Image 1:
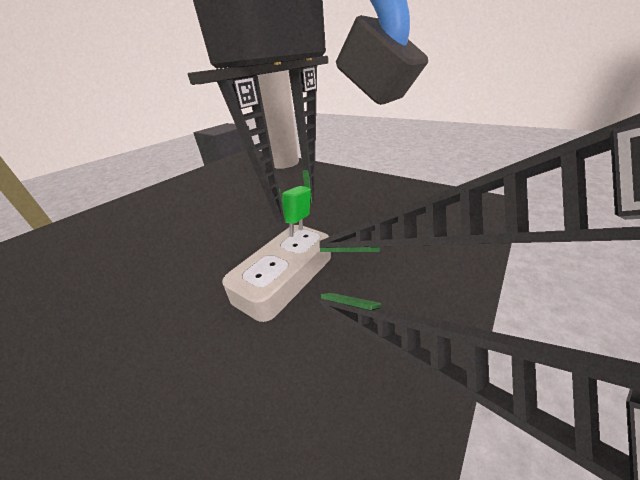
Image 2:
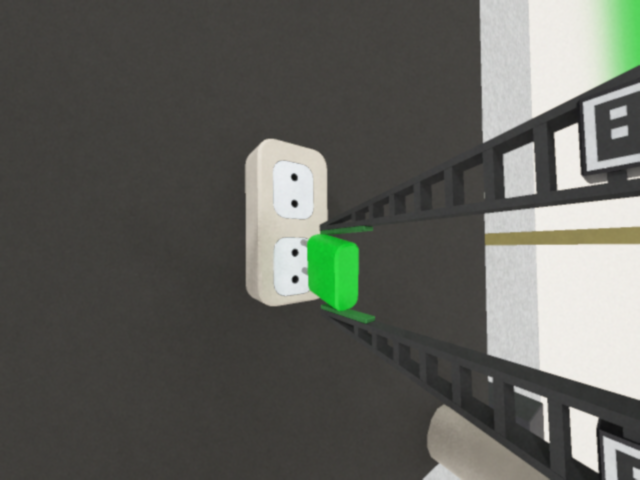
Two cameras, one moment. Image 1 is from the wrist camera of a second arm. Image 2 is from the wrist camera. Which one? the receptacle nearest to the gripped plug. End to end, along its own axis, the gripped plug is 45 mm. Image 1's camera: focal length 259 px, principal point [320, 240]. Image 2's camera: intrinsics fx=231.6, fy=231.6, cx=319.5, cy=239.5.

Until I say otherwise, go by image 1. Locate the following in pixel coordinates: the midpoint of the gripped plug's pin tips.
[296, 232]
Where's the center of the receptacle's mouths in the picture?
[300, 240]
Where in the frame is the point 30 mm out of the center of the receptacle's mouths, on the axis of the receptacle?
[297, 216]
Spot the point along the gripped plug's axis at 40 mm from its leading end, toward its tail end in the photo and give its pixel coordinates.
[297, 195]
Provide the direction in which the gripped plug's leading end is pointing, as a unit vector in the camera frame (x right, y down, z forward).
[-0.06, 0.90, 0.43]
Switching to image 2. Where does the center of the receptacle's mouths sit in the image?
[295, 266]
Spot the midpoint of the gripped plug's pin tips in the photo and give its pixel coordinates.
[303, 256]
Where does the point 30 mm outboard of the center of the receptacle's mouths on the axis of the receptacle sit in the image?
[319, 269]
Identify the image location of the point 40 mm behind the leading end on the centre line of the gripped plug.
[342, 275]
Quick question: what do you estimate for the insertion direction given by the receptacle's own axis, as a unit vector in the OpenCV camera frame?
[-0.57, 0.03, 0.82]
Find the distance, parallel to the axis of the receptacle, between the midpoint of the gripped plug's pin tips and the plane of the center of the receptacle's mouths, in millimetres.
15 mm
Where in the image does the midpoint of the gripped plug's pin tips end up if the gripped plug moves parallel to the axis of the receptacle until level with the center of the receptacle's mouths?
[292, 255]
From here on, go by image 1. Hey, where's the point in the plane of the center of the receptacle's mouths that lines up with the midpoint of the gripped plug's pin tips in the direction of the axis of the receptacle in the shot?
[297, 244]
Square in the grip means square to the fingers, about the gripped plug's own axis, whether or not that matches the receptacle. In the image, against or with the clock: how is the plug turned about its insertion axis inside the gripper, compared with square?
against the clock
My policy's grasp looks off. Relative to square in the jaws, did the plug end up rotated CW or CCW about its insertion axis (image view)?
CCW
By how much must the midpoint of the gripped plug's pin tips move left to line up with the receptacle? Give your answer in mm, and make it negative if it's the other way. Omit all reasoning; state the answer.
-3
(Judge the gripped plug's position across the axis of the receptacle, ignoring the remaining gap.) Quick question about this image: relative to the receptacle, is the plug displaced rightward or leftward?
It's displaced leftward.
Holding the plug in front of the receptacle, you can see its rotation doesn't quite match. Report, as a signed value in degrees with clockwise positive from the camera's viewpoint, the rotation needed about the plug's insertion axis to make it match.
+9.6 degrees
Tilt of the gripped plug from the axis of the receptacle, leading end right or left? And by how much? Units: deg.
Left, 8.7°
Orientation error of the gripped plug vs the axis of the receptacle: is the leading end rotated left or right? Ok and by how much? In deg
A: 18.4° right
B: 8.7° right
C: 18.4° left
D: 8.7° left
D
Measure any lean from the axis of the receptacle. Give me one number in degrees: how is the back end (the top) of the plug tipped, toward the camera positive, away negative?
-9.5°
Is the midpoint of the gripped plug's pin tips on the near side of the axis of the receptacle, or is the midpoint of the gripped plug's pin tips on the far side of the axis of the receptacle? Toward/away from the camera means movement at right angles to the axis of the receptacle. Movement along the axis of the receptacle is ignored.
Near side
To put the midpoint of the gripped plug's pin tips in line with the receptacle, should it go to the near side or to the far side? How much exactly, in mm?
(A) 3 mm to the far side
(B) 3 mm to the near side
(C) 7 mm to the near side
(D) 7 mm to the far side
D
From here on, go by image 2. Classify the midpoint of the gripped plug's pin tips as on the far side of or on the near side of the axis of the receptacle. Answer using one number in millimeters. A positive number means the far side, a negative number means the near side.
-3
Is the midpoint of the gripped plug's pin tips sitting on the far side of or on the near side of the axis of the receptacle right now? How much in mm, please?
Near side, 3 mm
